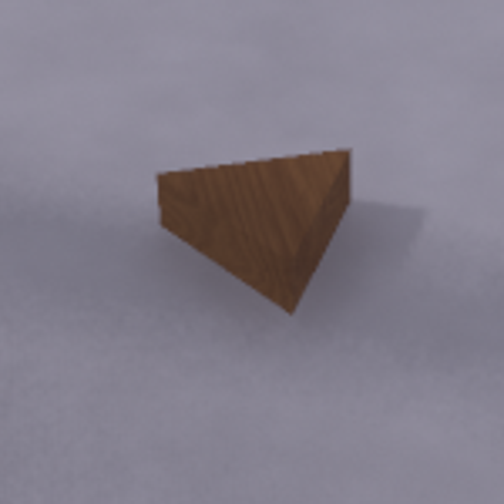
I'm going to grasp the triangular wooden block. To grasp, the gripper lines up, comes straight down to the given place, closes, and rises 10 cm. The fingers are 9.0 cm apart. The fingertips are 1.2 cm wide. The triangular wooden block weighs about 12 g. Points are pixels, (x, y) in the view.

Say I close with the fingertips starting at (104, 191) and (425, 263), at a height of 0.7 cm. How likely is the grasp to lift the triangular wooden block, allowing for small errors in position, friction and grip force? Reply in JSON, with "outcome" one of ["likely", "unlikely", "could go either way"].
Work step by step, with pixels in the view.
Way in: clear.
The fingers overlap it by 0.9 cm from their tips.
Width at the pads: 4.6 cm
Once gripped, the pads press on it head-on.
Weight: about 12 g
Center of mass: (267, 219), 0.8 cm horizontally from the middle of where it's gripped
The pads can hold that.
Answer: {"outcome": "likely"}
